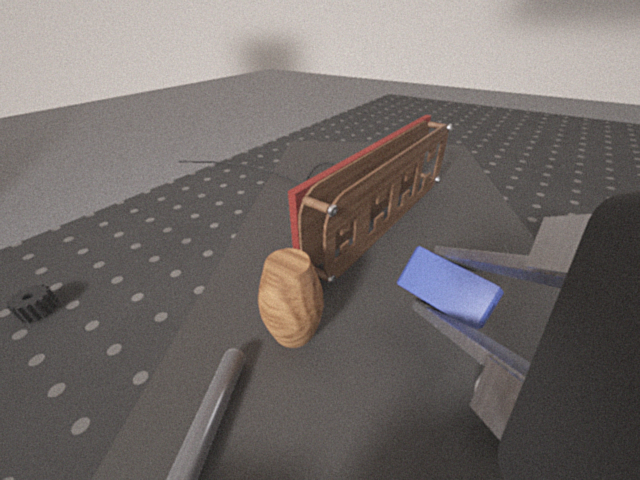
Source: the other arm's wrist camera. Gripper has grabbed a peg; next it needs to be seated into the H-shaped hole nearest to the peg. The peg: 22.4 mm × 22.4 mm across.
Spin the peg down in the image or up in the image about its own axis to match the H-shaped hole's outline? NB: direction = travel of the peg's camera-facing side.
down
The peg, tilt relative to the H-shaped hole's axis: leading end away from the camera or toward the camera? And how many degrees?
away, 5 deg
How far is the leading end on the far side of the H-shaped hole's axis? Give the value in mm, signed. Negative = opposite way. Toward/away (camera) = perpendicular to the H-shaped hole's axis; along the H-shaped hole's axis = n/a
-0.1
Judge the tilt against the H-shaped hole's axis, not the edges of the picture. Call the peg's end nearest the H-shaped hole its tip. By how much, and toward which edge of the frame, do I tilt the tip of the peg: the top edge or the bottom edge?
6° toward the bottom edge
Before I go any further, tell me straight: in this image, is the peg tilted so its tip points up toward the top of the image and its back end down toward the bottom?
Yes
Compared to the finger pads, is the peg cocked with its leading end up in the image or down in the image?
up
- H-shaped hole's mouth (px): (345, 238)
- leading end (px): (412, 266)
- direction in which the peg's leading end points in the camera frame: [-0.70, -0.43, 0.57]
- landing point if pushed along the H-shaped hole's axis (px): (345, 238)
